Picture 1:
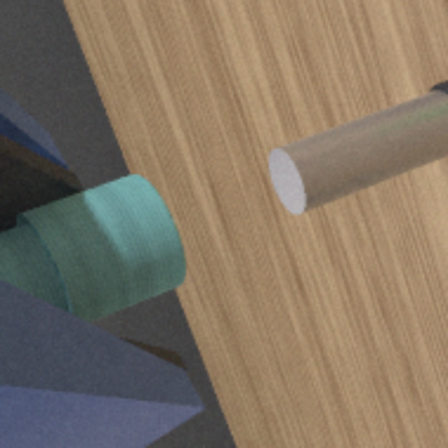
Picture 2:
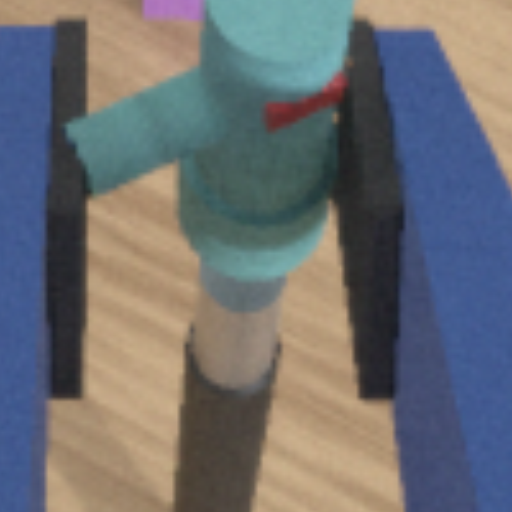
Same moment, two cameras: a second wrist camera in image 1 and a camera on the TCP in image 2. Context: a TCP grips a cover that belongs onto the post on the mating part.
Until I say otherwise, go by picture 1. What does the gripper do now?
It's lined up and straight, so slide it straight on.
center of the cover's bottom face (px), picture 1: [158, 230]
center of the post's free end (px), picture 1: [286, 181]
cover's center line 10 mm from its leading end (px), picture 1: [60, 267]
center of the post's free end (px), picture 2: [243, 268]
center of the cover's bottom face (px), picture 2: [251, 204]
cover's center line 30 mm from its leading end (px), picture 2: [273, 40]
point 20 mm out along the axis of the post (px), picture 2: [255, 176]
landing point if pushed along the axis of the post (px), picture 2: [243, 268]
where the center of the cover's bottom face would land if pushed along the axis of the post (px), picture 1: [286, 181]
